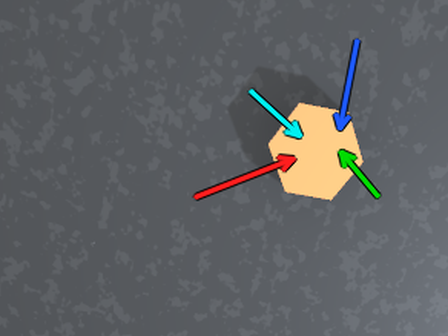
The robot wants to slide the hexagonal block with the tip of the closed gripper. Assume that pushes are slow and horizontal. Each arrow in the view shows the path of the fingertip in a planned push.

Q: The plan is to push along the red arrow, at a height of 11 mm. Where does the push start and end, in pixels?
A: From (196, 196) to (293, 159)

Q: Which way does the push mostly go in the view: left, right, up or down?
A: right

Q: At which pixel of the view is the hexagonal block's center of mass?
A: (315, 151)

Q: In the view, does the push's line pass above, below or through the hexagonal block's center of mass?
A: Through it

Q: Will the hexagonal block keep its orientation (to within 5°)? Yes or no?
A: Yes
